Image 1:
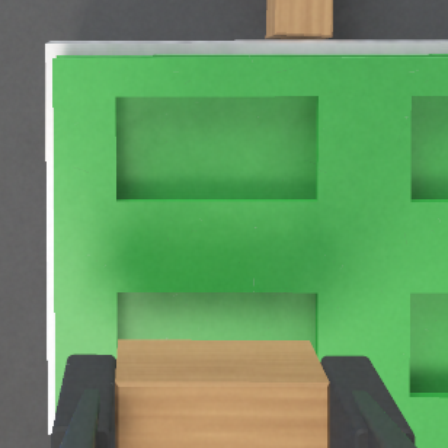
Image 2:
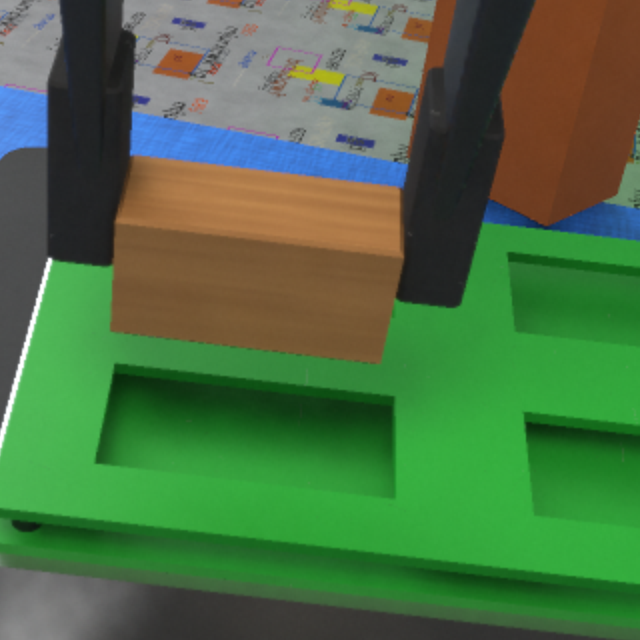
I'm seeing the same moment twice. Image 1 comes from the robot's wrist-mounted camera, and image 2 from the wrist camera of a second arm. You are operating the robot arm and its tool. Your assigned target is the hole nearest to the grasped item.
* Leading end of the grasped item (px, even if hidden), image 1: [213, 380]
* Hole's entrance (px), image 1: [217, 344]
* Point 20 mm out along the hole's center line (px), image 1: [225, 384]
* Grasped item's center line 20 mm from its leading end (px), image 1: [222, 429]
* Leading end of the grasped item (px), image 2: [248, 314]
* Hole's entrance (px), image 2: [250, 428]
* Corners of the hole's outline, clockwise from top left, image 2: [114, 362], [395, 396], [396, 499], [94, 463]
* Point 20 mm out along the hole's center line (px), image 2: [263, 332]
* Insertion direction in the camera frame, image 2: [-0.08, 0.68, 0.73]
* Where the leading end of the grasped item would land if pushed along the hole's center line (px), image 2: [235, 419]
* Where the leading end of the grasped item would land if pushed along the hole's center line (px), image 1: [206, 337]
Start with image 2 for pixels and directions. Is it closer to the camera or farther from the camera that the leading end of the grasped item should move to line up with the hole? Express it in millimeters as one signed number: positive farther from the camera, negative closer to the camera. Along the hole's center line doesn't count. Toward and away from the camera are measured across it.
-2
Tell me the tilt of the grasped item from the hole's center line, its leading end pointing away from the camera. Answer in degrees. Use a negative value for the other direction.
0
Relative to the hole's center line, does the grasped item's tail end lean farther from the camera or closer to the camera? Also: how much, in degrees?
0°
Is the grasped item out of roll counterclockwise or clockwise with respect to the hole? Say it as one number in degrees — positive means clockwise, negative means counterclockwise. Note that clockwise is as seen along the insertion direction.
0
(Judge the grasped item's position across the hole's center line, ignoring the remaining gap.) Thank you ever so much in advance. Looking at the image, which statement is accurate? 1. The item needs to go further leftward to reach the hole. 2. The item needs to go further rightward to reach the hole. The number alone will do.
2
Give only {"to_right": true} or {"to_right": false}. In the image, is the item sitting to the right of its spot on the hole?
{"to_right": false}
